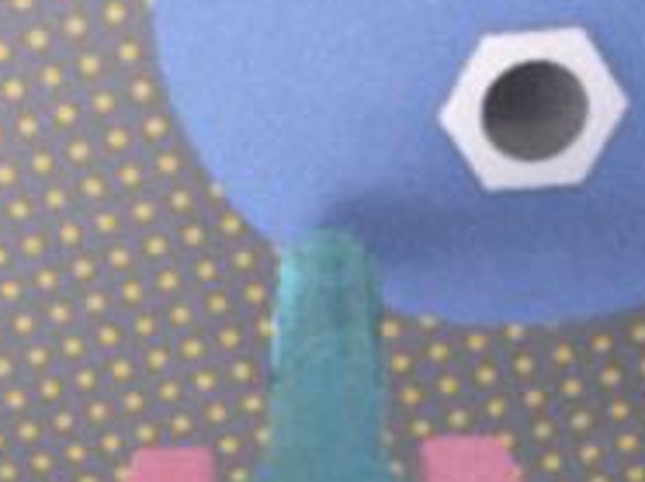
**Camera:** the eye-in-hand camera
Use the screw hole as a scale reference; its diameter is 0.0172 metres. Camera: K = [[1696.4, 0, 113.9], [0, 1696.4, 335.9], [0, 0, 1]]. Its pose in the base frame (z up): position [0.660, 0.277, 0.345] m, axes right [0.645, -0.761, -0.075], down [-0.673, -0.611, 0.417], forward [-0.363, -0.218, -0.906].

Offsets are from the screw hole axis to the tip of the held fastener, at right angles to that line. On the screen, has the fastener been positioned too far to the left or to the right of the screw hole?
It has been positioned too far to the left.

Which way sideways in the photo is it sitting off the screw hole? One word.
left

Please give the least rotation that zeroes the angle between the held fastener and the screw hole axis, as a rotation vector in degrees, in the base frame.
[1, 2, 0]

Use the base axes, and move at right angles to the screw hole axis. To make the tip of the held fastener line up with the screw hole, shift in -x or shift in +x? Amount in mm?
+x, 38.5 mm

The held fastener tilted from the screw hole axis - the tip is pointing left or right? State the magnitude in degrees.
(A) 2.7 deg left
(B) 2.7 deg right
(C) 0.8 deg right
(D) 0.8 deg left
B

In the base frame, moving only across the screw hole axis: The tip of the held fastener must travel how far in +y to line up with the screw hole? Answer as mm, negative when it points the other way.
-8.8

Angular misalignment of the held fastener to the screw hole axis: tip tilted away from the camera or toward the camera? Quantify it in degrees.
0.0 deg

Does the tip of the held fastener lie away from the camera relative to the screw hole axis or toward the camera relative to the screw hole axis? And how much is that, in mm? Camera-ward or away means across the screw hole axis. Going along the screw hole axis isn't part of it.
Away, 12.2 mm

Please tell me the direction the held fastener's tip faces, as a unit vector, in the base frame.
[0.04, -0.02, -1.00]

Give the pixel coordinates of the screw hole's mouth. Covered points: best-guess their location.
[534, 111]

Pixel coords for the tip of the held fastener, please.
[329, 272]

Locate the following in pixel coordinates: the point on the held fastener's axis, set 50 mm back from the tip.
[326, 420]

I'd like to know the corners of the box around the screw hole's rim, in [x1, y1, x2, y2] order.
[479, 58, 588, 162]

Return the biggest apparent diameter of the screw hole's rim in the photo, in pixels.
112 px

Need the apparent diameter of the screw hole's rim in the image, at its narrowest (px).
101 px

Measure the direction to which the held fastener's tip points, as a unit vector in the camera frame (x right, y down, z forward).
[0.12, -0.43, 0.90]

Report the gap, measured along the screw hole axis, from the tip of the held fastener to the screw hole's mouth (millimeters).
12.1 mm

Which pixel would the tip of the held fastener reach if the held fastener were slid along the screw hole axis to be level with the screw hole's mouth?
[326, 244]
